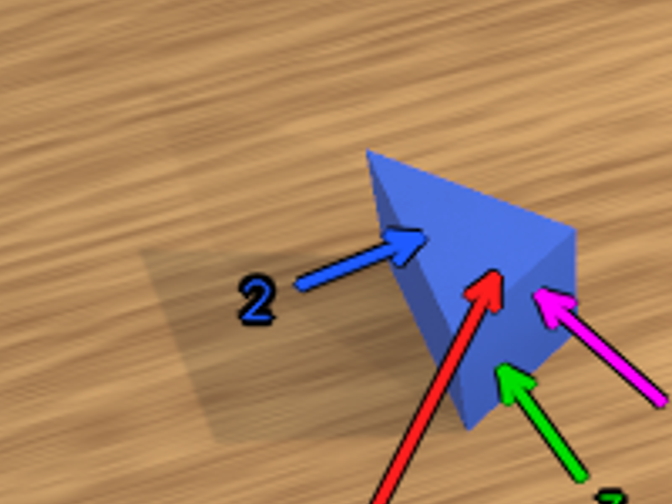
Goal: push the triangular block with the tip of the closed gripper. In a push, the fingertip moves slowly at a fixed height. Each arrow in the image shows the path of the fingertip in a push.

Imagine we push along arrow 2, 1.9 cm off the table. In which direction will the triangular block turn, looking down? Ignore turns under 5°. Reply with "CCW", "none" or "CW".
CW
